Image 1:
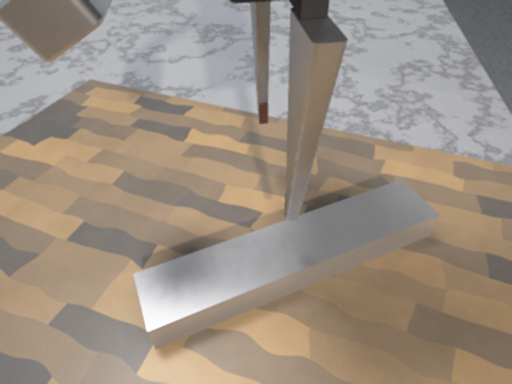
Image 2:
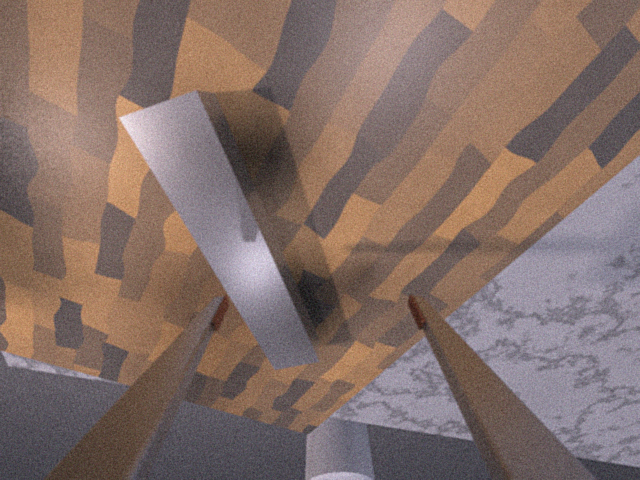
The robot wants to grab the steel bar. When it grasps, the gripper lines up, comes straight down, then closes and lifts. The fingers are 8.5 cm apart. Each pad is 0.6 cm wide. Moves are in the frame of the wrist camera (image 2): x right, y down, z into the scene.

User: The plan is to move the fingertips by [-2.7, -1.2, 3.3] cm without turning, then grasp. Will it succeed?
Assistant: Yes

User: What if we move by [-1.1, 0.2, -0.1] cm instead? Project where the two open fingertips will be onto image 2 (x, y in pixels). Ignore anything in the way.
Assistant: [204, 306] and [386, 305]

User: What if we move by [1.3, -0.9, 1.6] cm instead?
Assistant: [262, 275] and [420, 275]

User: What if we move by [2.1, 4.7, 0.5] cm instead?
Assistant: [275, 394] and [447, 392]

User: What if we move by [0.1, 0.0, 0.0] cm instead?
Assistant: [230, 300] and [410, 299]
